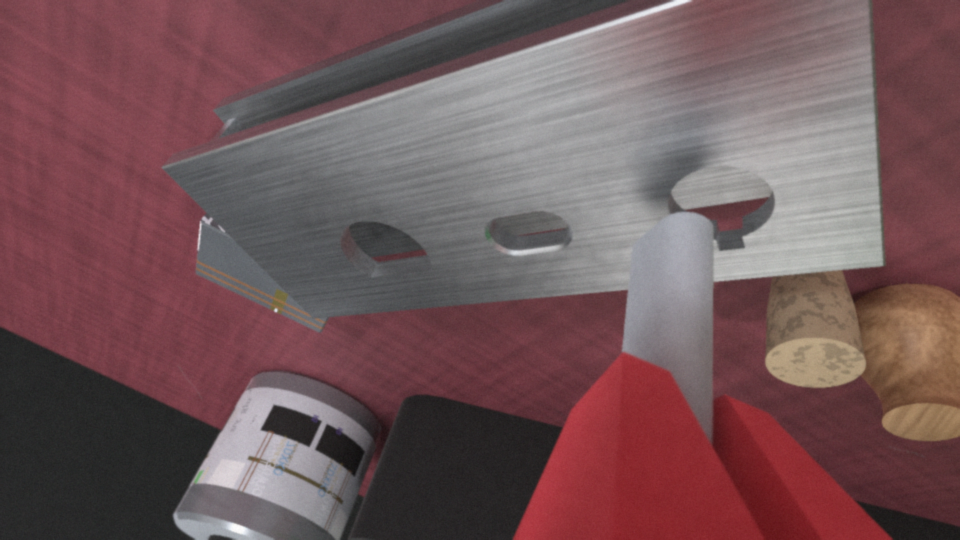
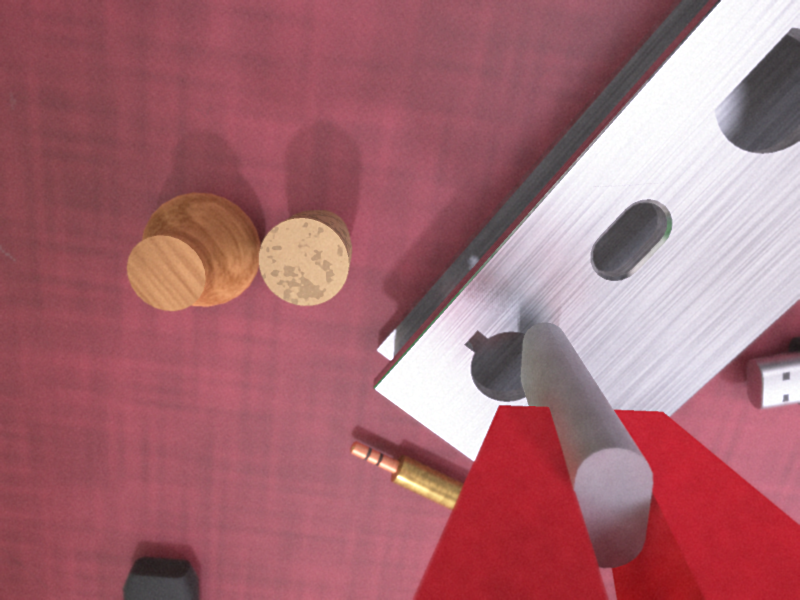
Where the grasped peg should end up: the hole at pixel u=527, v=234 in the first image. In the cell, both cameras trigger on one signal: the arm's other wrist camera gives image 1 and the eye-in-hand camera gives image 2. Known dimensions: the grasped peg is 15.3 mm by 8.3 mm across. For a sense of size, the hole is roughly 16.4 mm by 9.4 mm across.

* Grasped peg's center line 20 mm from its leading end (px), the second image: (562, 402)
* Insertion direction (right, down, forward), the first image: [0.27, -0.75, 0.61]
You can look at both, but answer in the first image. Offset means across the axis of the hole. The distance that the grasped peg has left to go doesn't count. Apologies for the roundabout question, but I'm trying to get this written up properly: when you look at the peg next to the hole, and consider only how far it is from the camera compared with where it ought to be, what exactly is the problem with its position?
It's too close to the camera
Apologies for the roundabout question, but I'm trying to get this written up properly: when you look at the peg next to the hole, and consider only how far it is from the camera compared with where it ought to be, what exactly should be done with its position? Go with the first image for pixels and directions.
Move it farther from the camera
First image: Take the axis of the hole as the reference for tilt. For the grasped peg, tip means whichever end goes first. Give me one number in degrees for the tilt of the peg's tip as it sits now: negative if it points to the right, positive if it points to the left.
+3.1°
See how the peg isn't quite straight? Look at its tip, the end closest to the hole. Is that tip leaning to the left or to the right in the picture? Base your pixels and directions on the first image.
Left
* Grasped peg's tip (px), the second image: (543, 359)
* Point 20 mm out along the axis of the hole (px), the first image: (502, 317)
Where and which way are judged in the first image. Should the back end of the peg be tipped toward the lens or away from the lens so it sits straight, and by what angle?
Toward the lens, 5.6°
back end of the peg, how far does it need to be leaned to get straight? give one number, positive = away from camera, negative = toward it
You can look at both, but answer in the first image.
-5.6°
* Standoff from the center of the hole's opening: 7.4 mm
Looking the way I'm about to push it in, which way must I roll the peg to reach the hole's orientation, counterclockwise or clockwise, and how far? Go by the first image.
Clockwise, 39.2°.
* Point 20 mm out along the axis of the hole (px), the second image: (678, 266)
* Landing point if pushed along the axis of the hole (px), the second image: (534, 345)
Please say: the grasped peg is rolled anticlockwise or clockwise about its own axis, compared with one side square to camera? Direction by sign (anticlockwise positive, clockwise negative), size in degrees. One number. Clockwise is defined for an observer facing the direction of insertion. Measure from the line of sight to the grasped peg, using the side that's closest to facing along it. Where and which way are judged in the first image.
-34.8
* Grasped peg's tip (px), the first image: (671, 240)
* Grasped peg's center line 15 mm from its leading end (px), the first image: (666, 320)
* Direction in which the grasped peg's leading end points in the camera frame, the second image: [0.09, -0.25, 0.96]
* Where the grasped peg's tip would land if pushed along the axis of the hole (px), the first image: (674, 208)
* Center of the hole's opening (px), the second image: (630, 241)
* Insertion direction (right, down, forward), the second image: [0.01, -0.32, 0.95]
